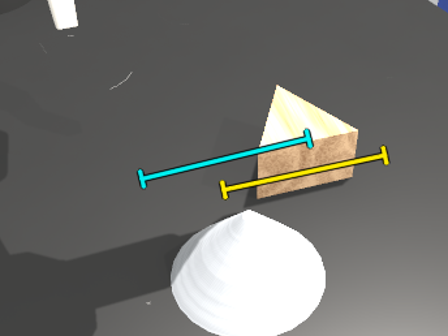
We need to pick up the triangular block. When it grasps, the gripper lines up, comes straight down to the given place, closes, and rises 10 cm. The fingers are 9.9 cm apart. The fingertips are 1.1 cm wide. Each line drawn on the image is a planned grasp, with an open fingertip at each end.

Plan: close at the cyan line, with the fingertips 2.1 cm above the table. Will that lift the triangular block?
No.
